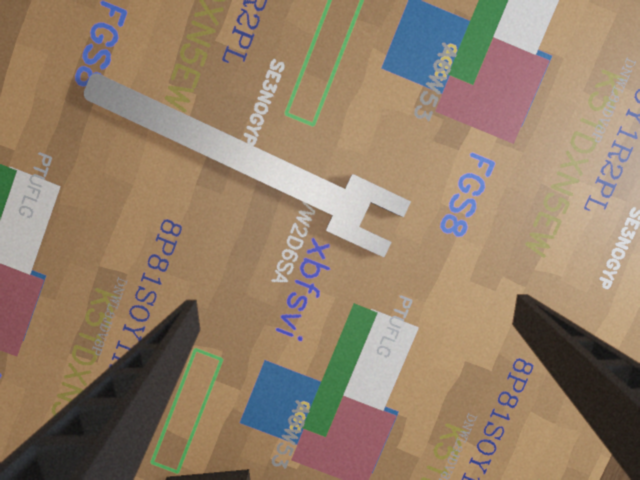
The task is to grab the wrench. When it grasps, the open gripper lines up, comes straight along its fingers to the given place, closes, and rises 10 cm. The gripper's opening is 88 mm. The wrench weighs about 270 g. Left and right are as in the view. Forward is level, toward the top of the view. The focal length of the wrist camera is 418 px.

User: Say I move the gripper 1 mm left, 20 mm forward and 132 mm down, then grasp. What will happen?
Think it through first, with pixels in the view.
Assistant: Open fingertips: (260, 223) and (409, 220)
Their height above the table: 6 mm
Way in: clear.
The fingers overlap it by 4 mm from their tips.
Width at the pads: 33 mm
Once gripped, the pads press on it about 15° from head-on.
Weight: about 270 g
Center of mass: (260, 165)
The pads can hold that.
Answer: It's held firmly, and lifts cleanly.

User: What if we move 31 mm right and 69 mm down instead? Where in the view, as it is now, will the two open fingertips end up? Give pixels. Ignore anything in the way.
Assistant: (312, 274) and (510, 270)

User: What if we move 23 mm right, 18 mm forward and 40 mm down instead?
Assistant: (290, 237) and (527, 233)

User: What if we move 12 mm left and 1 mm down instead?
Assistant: (156, 313) and (468, 308)

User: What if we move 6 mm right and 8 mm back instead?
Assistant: (221, 342) and (535, 337)
